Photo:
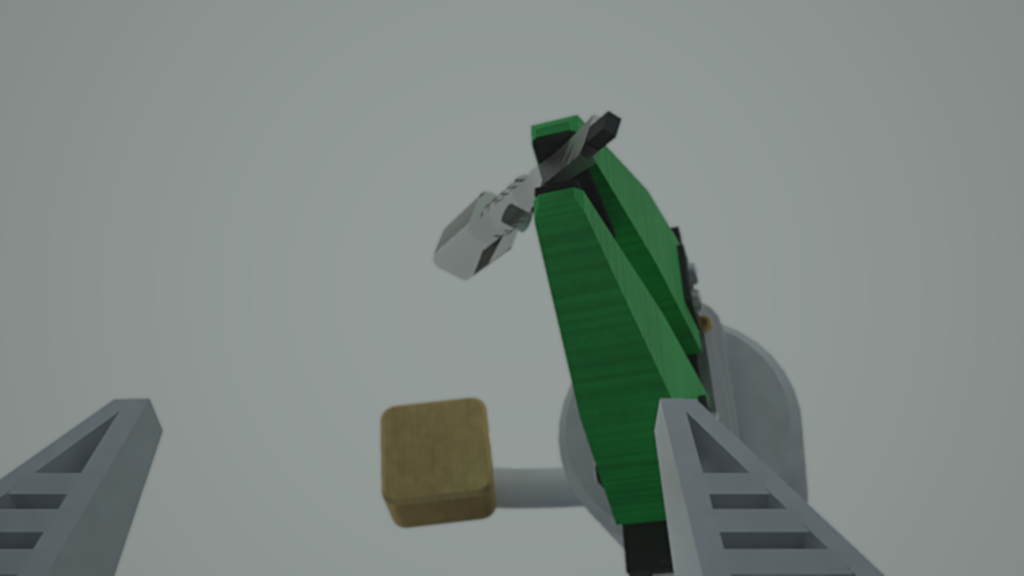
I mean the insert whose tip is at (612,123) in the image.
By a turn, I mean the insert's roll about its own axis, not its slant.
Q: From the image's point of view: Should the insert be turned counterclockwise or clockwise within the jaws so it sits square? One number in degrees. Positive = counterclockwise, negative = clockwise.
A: 14
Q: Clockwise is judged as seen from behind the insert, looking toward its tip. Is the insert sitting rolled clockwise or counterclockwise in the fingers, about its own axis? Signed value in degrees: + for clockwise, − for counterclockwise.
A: -14
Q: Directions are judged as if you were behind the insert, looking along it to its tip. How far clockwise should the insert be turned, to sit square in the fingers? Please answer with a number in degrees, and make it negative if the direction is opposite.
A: 14
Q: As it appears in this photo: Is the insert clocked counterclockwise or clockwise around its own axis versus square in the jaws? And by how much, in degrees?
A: Clockwise, 14°
